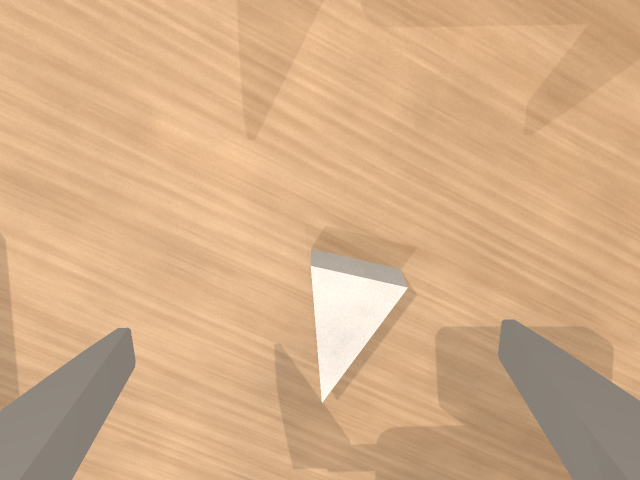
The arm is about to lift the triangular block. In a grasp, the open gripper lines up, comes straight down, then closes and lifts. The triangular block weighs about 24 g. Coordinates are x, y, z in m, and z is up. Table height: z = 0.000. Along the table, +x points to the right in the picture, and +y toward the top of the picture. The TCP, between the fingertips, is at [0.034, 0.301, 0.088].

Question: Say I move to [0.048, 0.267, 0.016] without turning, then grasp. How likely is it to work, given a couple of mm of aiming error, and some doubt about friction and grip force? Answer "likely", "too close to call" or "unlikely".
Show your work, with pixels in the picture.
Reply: Open fingertips: [230, 325] and [464, 320]
Their height above the table: 0.016 m
Way in: clear.
The fingers overlap it by 0.004 m from their tips.
Width at the pads: 0.030 m
Once gripped, the pads press on it about 20° from head-on.
Weight: about 24 g
Center of mass: [344, 310], 0.003 m horizontally from the middle of where it's gripped
The pads can hold that.
Answer: likely

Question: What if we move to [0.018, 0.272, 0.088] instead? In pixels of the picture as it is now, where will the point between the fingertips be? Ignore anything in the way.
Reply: [263, 427]

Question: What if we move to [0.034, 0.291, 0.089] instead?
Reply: [317, 373]
